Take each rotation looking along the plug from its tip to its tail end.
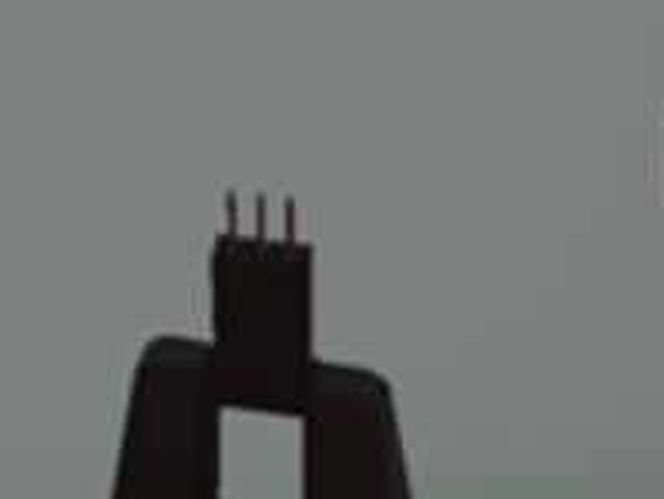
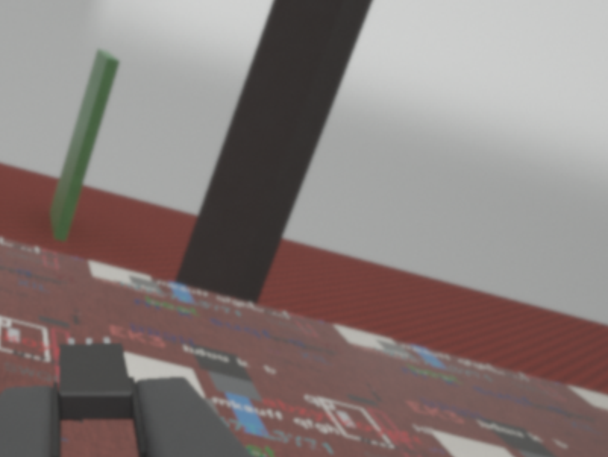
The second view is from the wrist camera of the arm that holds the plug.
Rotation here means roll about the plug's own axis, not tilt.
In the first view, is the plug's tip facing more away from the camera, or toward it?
Toward
